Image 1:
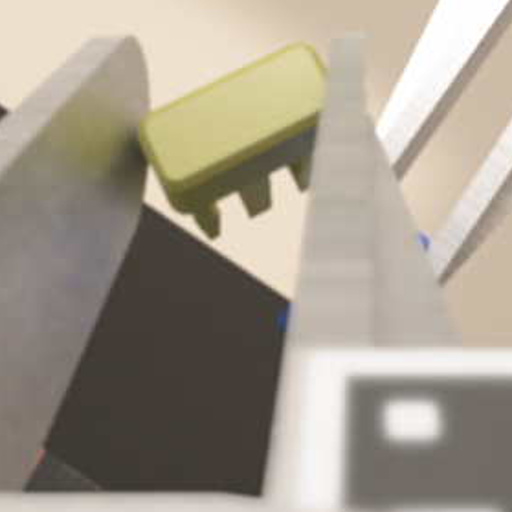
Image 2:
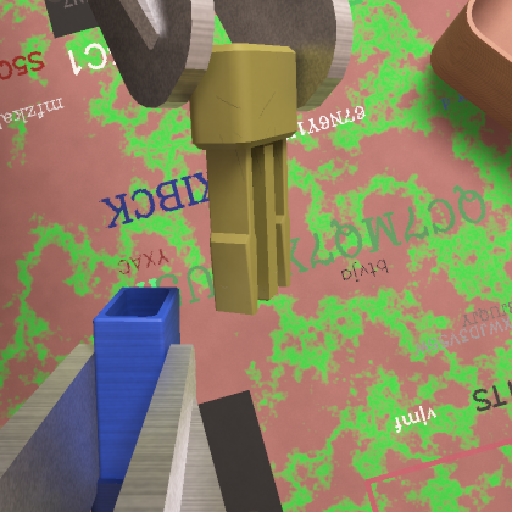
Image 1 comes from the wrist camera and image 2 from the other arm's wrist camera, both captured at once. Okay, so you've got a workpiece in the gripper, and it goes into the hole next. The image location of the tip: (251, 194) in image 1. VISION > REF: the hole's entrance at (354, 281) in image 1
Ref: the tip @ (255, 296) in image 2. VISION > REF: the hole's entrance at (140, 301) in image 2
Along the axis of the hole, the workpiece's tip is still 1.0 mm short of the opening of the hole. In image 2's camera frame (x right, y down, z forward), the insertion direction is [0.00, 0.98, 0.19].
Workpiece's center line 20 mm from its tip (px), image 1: (246, 158)
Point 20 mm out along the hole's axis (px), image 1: (349, 262)
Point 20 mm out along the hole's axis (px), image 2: (136, 182)
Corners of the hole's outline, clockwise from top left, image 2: (126, 288), (171, 288), (155, 316), (102, 316)
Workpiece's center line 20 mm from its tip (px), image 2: (249, 177)
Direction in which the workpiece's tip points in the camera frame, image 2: [0.05, 0.96, 0.27]
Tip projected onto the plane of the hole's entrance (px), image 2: (255, 302)
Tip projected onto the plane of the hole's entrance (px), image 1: (252, 195)
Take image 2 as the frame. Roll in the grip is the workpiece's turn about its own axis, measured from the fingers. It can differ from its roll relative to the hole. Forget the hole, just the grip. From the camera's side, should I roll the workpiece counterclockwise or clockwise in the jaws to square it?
clockwise
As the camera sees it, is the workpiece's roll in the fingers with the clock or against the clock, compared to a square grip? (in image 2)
against the clock
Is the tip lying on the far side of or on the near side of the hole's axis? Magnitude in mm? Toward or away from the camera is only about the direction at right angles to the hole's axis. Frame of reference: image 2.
2.0 mm to the near side
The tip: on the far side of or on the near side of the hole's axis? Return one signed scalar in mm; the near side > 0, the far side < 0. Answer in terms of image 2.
2.0
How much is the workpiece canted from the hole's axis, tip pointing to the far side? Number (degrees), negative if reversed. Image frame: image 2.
5
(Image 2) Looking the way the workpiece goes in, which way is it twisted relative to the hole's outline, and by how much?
Clockwise, 24°
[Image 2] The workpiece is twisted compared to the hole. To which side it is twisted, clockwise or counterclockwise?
Clockwise
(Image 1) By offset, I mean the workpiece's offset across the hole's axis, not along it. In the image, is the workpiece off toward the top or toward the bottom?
Top
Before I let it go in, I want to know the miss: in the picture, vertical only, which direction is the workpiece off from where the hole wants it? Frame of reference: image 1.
Up
